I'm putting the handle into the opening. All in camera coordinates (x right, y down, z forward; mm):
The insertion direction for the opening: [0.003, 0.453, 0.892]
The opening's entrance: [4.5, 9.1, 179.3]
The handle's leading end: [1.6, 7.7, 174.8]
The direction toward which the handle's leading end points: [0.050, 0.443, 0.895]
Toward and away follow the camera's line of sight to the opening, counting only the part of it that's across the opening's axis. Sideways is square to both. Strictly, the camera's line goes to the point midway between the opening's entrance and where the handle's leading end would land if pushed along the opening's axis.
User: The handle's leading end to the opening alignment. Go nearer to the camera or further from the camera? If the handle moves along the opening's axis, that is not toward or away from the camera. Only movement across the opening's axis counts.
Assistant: Further
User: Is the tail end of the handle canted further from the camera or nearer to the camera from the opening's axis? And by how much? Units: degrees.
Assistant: 0.7 deg nearer
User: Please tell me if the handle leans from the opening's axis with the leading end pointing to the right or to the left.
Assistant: Right
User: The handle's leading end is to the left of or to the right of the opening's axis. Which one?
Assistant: Left
